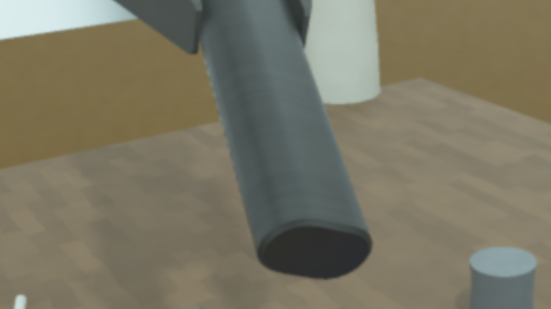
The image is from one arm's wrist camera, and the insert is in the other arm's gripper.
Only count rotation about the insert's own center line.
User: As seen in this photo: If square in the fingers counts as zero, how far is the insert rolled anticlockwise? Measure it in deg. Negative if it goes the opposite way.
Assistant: -17
